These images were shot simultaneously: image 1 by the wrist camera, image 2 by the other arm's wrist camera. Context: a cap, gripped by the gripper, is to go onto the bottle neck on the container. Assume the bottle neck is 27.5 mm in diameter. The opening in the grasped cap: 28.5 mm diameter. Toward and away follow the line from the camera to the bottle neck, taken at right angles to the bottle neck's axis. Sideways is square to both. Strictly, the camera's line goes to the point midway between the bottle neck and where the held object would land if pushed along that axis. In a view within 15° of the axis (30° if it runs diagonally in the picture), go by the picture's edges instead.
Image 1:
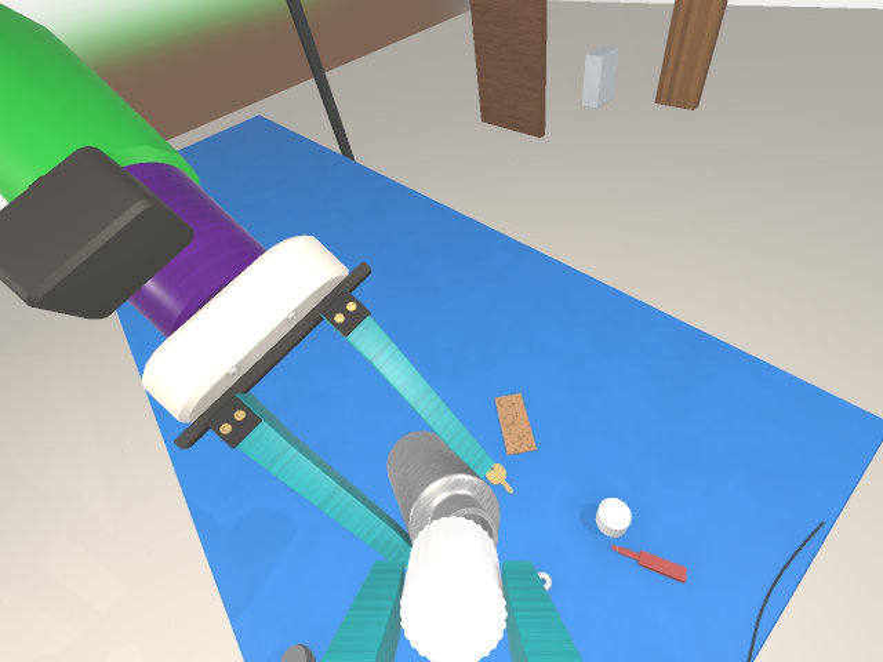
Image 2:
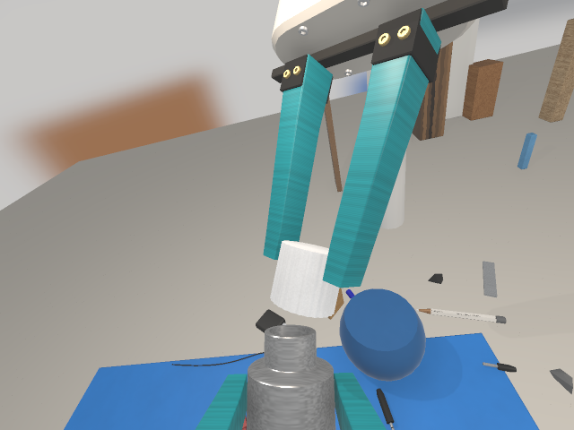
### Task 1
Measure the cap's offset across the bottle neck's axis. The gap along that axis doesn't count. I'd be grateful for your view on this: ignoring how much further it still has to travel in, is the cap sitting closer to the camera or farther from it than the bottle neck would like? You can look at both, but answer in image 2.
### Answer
closer
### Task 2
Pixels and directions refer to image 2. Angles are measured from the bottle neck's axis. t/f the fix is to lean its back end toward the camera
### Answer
false
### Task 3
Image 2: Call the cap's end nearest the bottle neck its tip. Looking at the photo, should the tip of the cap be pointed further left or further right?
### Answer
It should be pointed further right.
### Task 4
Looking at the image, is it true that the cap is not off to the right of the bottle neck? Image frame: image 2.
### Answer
No
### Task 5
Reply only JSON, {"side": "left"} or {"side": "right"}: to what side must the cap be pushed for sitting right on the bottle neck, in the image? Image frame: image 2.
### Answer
{"side": "left"}
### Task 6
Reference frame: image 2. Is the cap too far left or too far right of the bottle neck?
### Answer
right
